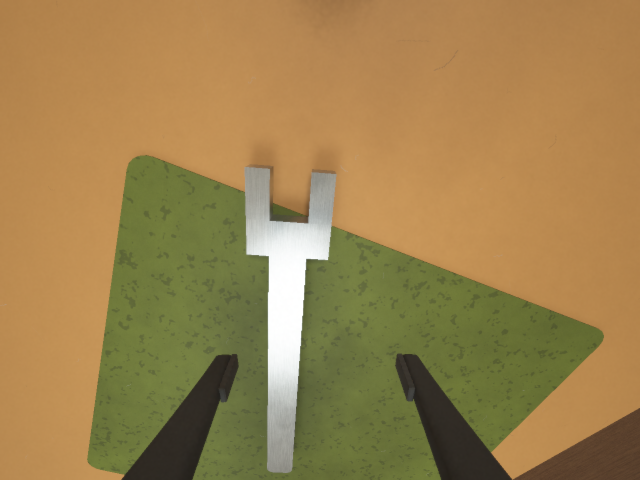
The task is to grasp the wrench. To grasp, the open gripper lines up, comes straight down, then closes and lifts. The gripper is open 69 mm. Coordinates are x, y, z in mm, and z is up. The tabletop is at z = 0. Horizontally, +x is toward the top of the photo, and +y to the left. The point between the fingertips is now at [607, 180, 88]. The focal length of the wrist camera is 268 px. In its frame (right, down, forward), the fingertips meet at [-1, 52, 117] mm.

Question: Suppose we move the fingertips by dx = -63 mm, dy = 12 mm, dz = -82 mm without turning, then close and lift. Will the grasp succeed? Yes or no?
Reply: Yes

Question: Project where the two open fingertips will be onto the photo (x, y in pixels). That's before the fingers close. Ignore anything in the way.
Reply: [260, 339] and [346, 339]

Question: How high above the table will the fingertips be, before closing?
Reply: 6 mm

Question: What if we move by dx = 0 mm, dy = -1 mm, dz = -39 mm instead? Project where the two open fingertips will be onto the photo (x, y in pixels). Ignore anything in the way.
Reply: [258, 305] and [378, 305]

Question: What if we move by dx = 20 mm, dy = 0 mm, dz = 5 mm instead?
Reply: [228, 329] and [404, 329]

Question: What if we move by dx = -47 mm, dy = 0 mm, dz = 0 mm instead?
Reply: [249, 431] and [385, 430]

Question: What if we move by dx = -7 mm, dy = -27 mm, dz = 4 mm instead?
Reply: [300, 379] and [458, 378]

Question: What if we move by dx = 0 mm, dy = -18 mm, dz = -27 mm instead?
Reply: [286, 319] and [415, 319]

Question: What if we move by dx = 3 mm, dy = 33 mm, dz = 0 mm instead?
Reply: [160, 355] and [319, 355]

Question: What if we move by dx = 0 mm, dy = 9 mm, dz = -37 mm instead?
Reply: [239, 308] and [361, 308]

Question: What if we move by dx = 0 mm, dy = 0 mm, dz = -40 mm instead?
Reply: [257, 305] and [377, 305]
